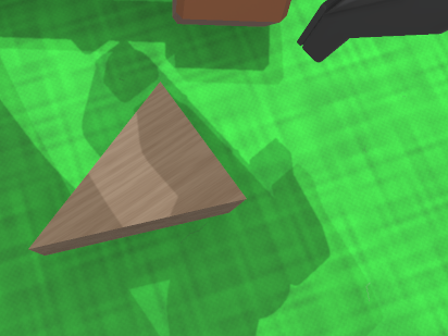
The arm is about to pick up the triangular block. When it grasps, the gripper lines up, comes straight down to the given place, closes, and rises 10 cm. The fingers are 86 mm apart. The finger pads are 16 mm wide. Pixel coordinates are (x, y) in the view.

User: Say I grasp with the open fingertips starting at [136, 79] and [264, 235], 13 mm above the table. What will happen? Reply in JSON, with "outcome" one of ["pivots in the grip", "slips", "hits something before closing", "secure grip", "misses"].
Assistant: {"outcome": "secure grip"}
